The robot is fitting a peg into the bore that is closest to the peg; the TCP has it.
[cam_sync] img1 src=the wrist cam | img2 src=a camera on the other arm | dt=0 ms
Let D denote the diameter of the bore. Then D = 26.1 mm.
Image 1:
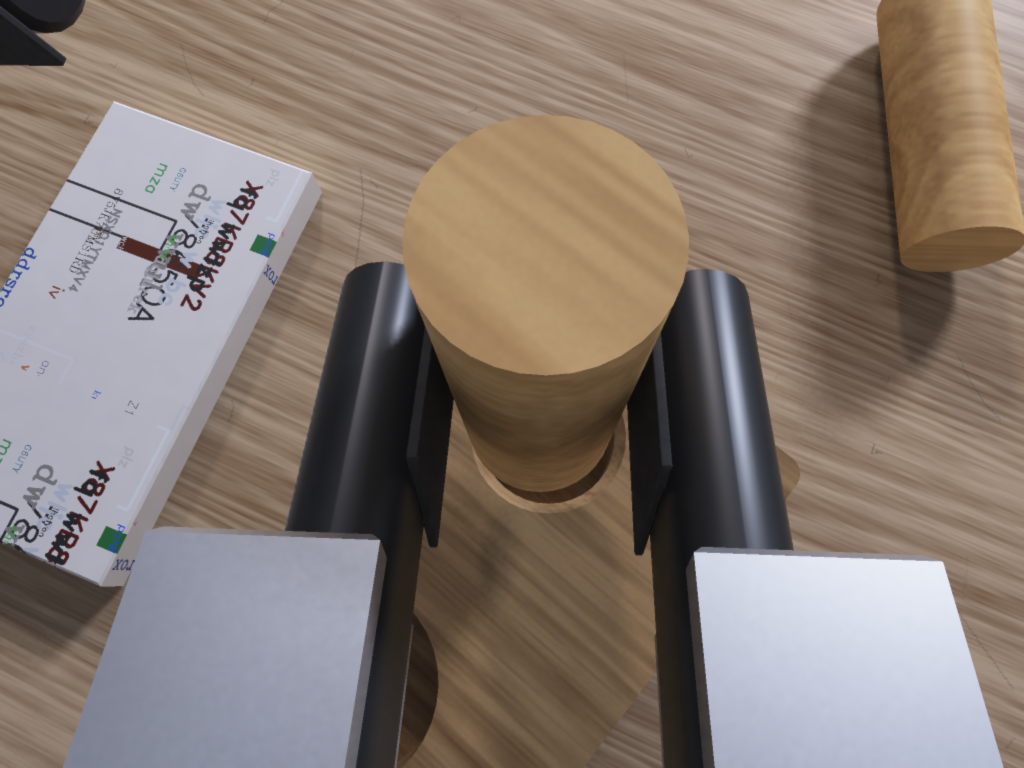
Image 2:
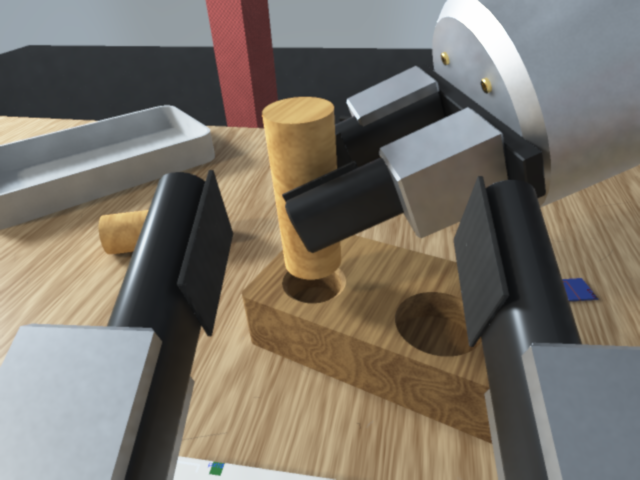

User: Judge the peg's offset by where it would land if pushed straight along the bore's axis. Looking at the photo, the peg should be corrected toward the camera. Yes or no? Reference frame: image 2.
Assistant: No

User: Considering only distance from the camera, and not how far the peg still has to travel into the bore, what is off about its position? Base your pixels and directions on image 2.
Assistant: It is too close to the camera

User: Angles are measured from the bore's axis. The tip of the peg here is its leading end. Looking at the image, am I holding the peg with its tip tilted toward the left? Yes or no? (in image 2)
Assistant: No

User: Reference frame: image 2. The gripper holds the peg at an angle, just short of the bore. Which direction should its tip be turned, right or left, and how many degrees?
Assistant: Left, 2 degrees
